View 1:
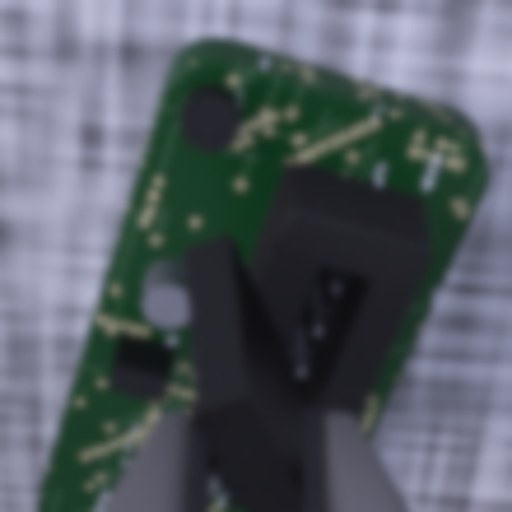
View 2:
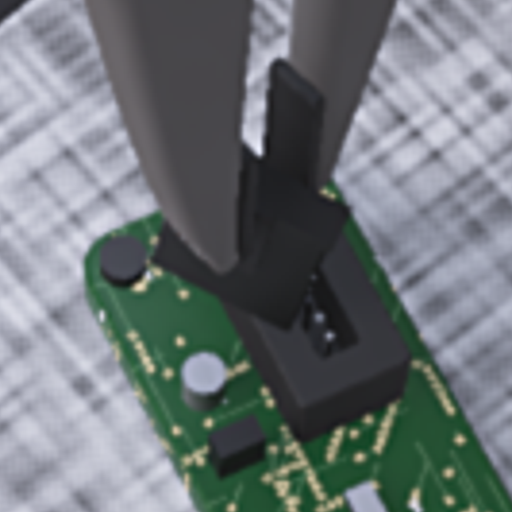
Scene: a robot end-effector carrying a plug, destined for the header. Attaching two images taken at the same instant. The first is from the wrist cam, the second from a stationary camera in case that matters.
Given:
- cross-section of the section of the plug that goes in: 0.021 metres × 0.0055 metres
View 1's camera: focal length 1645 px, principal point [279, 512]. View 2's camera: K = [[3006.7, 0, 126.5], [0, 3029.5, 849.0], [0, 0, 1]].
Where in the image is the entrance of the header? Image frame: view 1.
[314, 349]
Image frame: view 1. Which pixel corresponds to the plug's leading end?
[241, 309]
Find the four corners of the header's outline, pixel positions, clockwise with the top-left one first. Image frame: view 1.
[319, 263], [373, 278], [308, 428], [258, 415]
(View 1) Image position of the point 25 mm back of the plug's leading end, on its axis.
[260, 468]
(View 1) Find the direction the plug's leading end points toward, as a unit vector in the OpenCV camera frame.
[-0.09, -0.72, 0.69]
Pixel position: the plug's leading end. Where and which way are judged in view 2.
[226, 282]
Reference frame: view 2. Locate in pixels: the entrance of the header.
[304, 285]
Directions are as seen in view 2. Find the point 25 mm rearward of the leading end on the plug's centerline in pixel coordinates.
[261, 194]
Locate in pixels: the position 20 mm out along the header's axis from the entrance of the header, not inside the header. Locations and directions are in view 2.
[313, 211]
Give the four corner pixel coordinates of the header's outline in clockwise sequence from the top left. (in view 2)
[248, 228], [289, 210], [361, 342], [320, 360]
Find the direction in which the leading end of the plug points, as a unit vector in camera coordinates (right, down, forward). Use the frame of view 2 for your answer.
[-0.14, 0.26, 0.95]
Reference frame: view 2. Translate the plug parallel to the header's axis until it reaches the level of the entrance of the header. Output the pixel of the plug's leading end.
[226, 290]
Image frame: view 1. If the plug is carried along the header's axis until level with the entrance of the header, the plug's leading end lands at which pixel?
[241, 298]
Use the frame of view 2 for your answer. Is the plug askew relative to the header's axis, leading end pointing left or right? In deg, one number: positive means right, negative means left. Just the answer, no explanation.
-8
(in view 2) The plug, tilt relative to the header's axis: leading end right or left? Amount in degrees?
left, 8°
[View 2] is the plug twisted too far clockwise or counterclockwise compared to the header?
counterclockwise
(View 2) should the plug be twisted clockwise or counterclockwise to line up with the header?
clockwise
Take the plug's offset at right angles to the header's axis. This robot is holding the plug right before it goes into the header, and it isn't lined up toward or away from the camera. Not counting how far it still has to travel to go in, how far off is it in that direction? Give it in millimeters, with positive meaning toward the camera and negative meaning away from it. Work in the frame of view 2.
+2 mm
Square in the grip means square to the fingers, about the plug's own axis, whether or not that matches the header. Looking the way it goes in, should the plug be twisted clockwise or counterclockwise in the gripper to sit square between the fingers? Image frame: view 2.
It should be twisted clockwise in the gripper.
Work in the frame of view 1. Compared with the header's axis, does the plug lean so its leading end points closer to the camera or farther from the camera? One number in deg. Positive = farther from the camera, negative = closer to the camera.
-7
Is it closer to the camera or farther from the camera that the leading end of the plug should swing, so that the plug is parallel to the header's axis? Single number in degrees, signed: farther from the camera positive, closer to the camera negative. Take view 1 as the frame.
+7
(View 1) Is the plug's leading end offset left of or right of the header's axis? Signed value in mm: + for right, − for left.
-8
